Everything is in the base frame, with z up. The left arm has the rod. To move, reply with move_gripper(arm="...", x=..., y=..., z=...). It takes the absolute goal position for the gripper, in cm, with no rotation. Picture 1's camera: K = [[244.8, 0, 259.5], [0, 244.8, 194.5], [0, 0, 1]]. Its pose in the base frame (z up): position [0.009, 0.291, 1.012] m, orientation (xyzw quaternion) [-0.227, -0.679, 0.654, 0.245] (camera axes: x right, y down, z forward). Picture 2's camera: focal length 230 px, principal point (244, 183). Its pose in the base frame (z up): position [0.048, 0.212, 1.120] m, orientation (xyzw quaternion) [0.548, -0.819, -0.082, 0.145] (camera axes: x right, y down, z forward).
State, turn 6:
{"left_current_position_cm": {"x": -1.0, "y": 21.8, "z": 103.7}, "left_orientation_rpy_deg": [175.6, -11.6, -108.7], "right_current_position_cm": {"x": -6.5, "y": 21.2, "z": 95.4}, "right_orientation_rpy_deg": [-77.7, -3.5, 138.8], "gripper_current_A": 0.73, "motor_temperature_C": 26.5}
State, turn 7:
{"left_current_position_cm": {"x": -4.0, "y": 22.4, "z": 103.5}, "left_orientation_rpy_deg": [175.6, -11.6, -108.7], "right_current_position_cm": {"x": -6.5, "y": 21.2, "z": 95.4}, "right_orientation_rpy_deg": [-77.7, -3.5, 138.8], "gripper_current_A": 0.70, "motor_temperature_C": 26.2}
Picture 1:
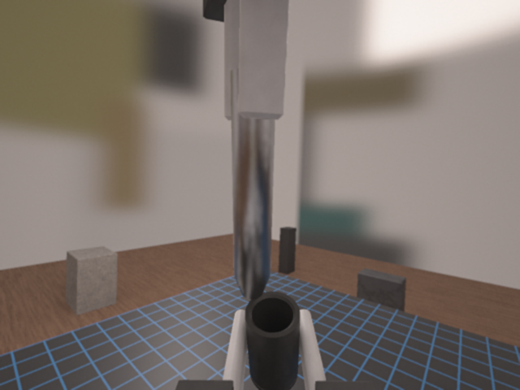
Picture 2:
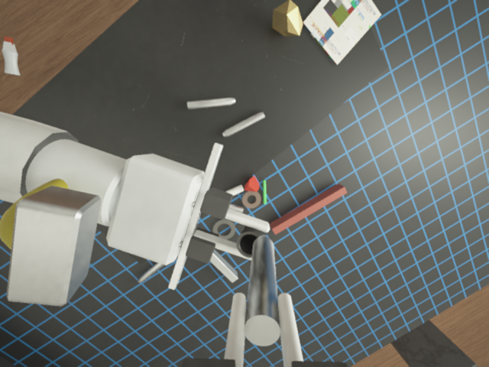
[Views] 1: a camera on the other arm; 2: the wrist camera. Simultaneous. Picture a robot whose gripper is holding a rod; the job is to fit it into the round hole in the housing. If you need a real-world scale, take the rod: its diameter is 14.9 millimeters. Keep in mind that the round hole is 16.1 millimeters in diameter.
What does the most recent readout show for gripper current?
0.70 A
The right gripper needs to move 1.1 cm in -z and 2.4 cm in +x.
move_gripper(arm="right", x=-4.1, y=21.2, z=94.3)
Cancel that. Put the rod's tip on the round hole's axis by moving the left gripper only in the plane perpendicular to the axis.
move_gripper(arm="left", x=-4.1, y=23.6, z=103.2)
